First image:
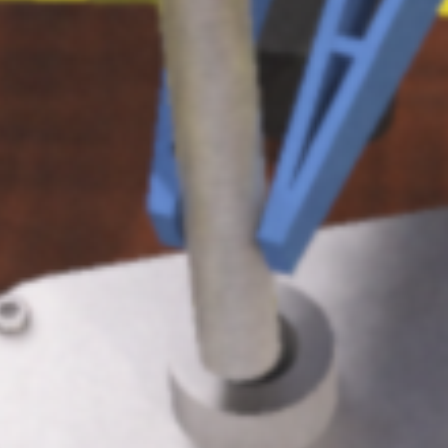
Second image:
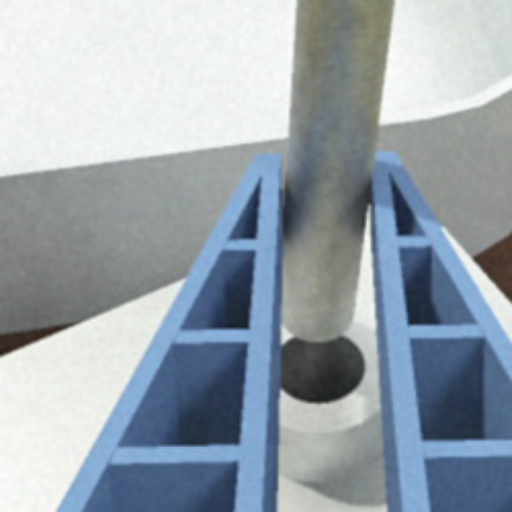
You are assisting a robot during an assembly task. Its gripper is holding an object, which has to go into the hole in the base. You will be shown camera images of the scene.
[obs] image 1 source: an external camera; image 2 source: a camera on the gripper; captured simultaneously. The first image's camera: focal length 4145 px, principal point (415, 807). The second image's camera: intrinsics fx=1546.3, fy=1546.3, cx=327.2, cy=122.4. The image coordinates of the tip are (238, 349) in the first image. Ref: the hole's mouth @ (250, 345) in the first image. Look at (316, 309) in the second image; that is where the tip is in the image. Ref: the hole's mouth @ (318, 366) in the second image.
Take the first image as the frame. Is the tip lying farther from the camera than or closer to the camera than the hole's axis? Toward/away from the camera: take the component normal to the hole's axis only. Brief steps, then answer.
The first image: tip at (238, 349), hole at (250, 345)
The second image: tip at (316, 309), hole at (318, 366)
Let g be the gap along the axis, d the offset away from the first image's camera, and s the offset to the right in the first image
s ≈ -1.5 mm
In the first image it looks -0.4 mm out along the axis: 0.57 g + 0.82 d = -0.4
In the second image it looks 7.6 mm out along the axis: 0.63 g - 0.73 d - 0.27 s = 7.6
Solving: g = 6.0 mm, d = -4.7 mm
So: closer
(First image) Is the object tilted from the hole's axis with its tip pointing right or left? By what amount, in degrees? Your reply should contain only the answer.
right, 2 deg
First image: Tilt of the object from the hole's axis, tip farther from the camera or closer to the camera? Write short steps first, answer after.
Tip at (238, 349)
50 mm back along its center line: (210, 63)
If it were straight, that would be at (224, 104)
The difference has a component of 44.3 px farther from the camera
At about 6.77 px/mm, that's 44.3 / 6.77 = 6.5 mm
Its tail end leans asin(6.5 / 50) = 7° that way, so its tip points closer to the camera
So: closer
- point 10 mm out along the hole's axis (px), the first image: (248, 300)
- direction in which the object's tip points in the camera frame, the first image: [0.03, 0.59, 0.81]
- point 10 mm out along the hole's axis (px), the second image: (317, 317)
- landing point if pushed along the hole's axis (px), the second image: (316, 337)
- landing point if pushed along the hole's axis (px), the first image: (240, 376)
